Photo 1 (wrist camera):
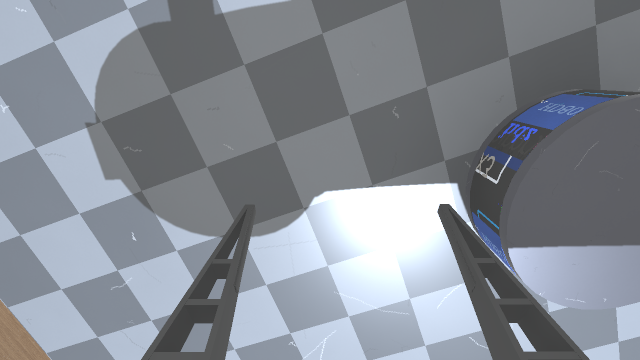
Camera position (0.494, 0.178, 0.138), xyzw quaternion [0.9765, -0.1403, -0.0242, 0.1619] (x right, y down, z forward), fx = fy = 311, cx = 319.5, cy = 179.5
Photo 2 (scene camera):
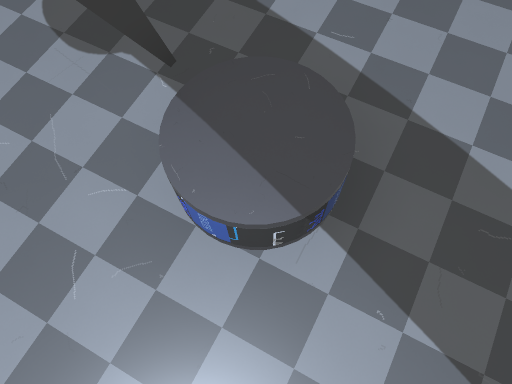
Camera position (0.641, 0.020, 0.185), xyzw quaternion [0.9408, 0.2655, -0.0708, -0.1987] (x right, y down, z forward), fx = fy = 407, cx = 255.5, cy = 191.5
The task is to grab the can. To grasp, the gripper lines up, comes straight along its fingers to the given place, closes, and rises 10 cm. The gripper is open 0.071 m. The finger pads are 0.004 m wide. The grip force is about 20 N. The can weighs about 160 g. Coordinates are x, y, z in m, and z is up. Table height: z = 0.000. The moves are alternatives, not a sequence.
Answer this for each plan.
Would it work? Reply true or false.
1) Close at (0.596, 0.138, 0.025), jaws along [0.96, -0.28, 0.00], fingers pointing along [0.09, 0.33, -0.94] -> false
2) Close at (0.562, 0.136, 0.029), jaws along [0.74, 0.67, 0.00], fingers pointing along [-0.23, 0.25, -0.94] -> false
